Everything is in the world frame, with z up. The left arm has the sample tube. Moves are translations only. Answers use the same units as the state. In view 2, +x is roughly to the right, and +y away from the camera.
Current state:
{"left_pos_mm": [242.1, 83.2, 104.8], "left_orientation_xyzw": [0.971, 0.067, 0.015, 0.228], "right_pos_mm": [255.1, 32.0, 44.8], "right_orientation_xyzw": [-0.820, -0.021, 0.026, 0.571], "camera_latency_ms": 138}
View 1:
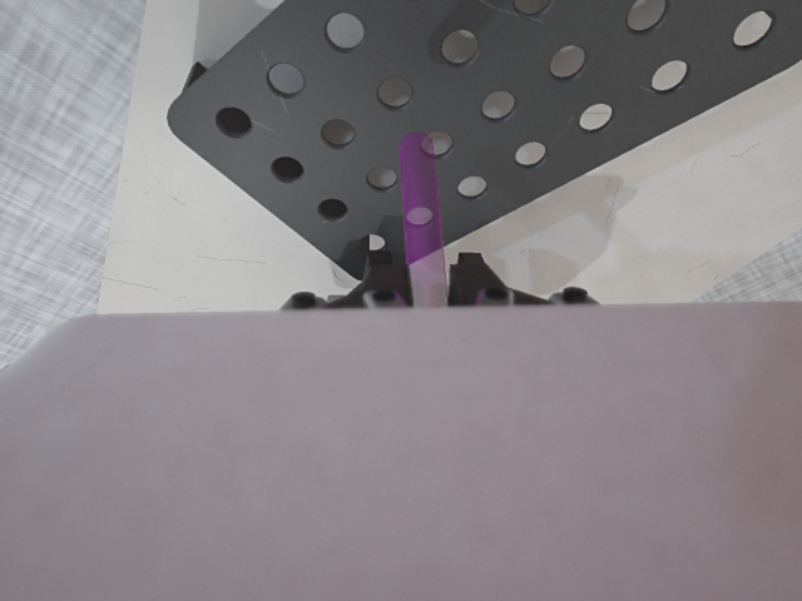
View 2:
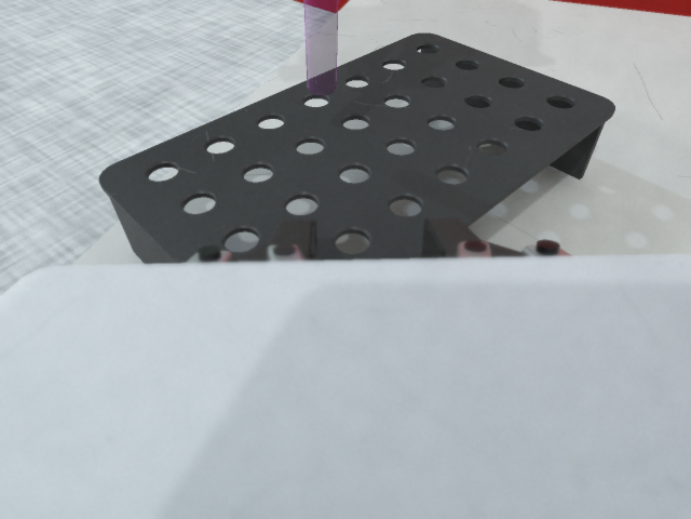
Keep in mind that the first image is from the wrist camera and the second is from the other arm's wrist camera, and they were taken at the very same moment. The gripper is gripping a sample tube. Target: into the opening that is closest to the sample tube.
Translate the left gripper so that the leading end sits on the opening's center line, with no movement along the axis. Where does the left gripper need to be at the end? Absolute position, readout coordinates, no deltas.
[236.8, 83.9, 104.8]

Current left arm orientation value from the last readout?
[0.971, 0.067, 0.015, 0.228]

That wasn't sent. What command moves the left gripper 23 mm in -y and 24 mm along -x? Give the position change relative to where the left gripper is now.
[-24.0, -23.0, 0.0]
